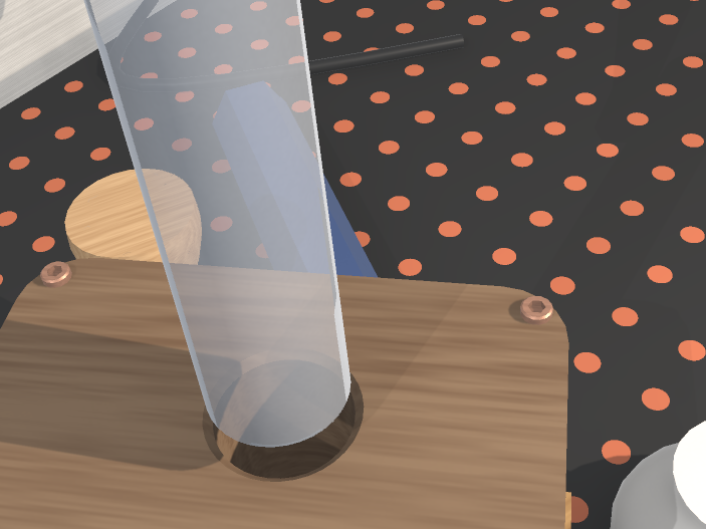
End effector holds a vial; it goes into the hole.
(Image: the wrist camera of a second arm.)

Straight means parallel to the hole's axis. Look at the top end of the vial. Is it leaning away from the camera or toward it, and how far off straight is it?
Away from the camera, 2 degrees

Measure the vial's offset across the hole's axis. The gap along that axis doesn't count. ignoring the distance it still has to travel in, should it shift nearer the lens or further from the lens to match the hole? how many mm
further from the lens, 2.6 mm

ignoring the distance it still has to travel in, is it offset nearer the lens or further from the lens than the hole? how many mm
nearer the lens, 2.6 mm
